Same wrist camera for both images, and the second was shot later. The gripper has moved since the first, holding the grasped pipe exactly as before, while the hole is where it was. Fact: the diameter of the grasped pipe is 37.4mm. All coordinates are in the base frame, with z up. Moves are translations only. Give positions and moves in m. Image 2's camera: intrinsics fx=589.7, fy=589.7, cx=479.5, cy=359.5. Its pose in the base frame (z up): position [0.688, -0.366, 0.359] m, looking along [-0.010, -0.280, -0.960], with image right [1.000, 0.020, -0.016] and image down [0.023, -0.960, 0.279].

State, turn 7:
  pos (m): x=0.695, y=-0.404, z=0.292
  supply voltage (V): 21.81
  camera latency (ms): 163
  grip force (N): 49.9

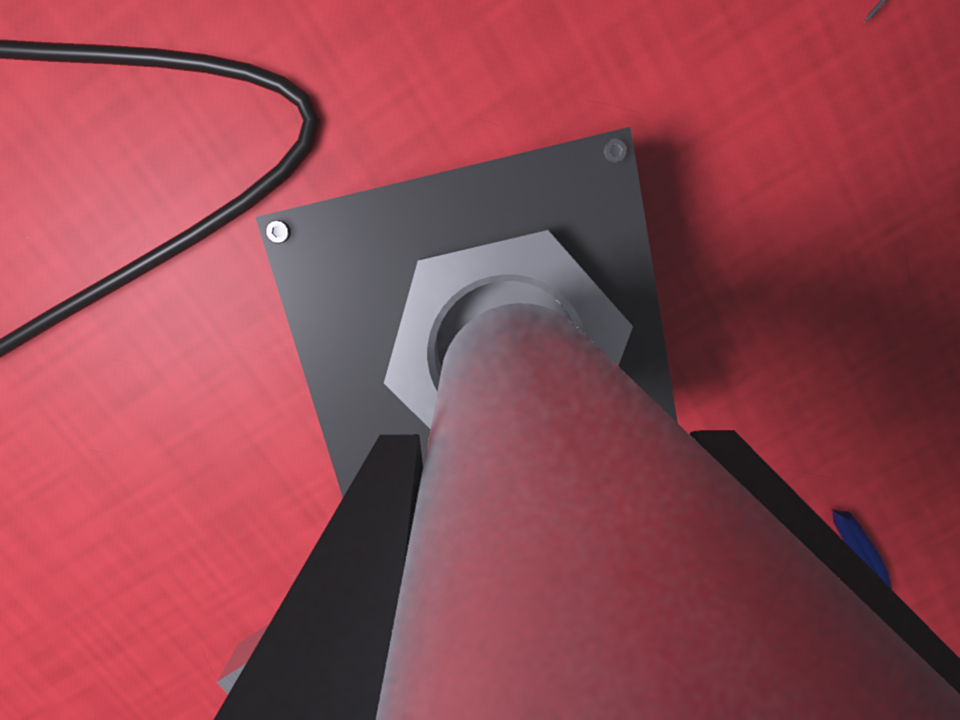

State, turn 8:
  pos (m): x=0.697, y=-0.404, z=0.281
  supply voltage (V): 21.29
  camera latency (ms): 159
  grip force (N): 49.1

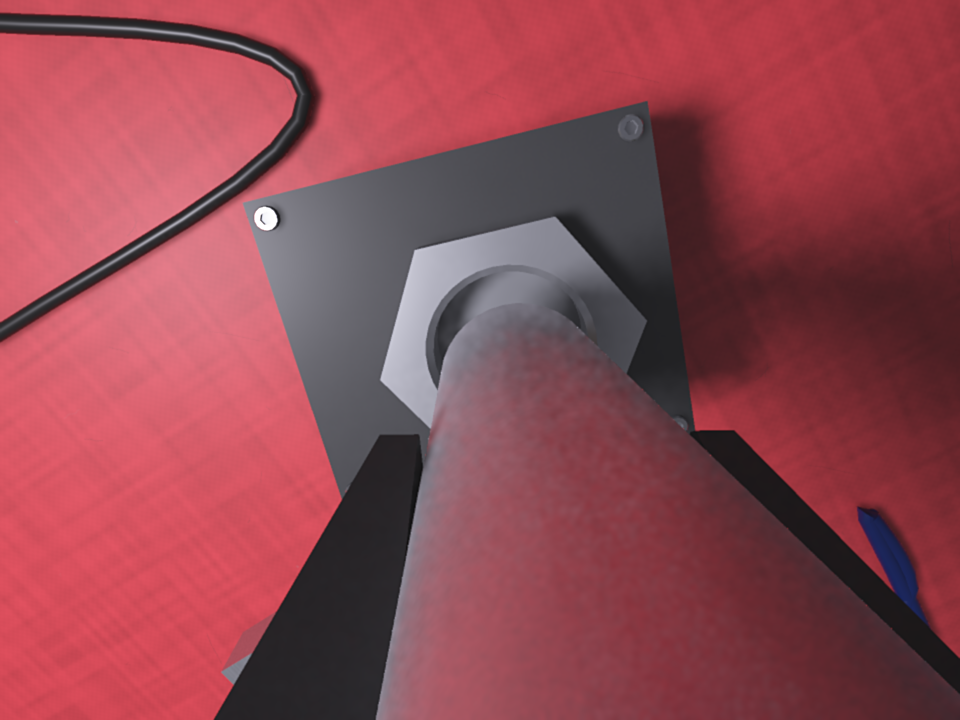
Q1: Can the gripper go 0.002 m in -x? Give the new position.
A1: x=0.695, y=-0.404, z=0.281
